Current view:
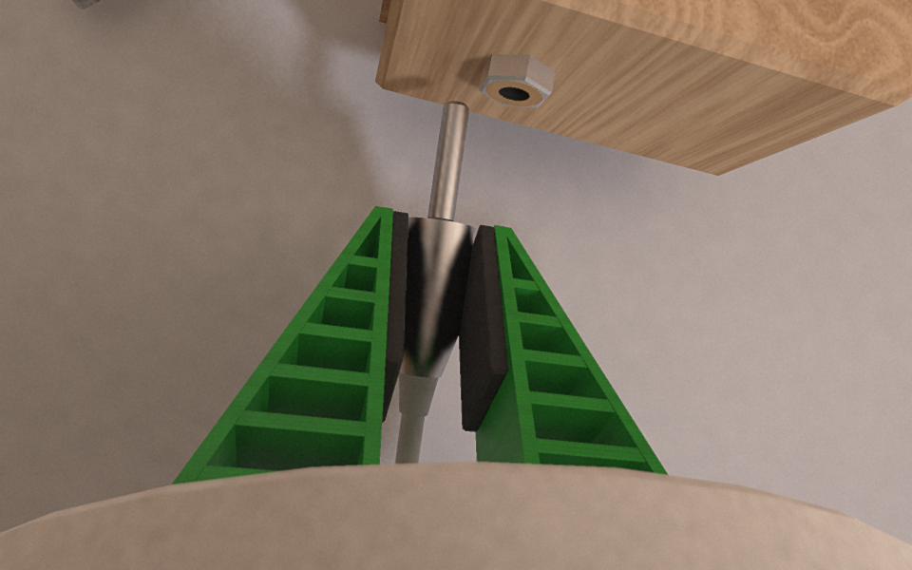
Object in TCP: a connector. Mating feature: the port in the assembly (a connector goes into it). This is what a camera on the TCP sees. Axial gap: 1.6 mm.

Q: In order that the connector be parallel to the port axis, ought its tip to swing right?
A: yes
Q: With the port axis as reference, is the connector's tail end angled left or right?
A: right
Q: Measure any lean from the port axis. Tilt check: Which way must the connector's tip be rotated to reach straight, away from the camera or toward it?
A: The tip must be rotated 6° away from the camera.
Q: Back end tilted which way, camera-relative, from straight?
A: Away from the camera.
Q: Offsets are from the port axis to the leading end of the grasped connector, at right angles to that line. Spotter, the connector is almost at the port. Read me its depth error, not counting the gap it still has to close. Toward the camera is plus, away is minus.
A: -3.5 mm
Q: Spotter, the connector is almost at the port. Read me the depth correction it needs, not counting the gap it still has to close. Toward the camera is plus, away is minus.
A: +3.5 mm
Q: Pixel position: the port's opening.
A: (514, 93)
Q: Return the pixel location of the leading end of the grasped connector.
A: (456, 103)
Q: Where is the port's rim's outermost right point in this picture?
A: (529, 96)
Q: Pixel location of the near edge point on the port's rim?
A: (516, 87)
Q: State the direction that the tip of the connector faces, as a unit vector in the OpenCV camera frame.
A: [0.14, -0.99, 0.00]
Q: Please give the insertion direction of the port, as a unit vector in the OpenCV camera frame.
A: [0.18, -0.98, 0.11]
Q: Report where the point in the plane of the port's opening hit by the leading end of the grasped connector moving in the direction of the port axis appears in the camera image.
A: (458, 93)
